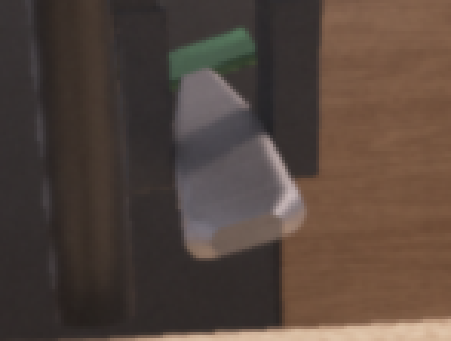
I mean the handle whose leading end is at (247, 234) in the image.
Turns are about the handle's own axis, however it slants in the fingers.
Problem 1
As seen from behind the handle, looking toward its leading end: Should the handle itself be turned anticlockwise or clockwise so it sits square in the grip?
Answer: anticlockwise

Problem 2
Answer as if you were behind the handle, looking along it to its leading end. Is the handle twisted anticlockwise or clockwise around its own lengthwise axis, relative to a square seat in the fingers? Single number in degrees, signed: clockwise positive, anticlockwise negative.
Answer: 14

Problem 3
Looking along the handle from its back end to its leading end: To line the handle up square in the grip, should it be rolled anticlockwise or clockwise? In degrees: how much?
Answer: anticlockwise, 14°
